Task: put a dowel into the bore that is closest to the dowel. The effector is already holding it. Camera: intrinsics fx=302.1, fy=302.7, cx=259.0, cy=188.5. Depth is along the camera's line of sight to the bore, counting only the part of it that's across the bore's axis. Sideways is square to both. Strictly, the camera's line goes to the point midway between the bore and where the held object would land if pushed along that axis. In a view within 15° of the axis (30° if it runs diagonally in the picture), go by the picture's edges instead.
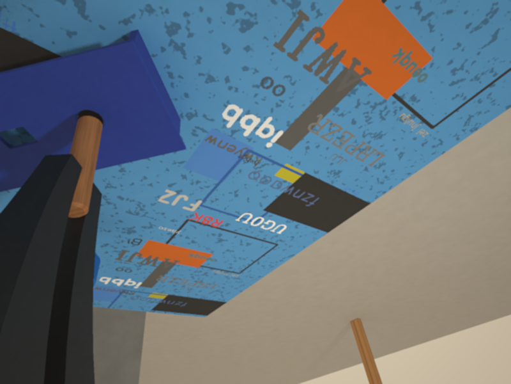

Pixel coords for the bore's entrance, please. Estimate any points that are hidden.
[90, 120]
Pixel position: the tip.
[90, 122]
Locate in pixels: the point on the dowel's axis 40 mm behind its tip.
[74, 203]
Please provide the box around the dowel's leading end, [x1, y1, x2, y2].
[80, 116, 100, 129]
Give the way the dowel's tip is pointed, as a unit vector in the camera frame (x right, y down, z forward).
[-0.18, -0.80, 0.57]
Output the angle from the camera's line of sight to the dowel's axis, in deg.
43°
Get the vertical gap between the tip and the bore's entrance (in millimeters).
5.1 mm
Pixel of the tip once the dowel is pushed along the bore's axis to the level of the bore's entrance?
[93, 115]
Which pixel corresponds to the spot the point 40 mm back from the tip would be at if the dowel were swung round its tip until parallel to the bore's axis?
[63, 198]
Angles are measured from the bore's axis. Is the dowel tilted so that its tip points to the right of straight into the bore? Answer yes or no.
no
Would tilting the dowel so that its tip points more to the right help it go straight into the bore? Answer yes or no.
yes
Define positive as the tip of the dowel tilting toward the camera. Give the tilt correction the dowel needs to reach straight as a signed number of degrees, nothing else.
-2
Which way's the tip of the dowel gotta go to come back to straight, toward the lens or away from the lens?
Away
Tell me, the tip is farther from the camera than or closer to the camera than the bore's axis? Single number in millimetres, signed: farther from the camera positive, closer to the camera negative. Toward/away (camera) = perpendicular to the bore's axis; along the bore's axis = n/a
-3.3
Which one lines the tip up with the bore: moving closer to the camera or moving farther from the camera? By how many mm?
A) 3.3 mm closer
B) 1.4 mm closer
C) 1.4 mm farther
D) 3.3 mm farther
D
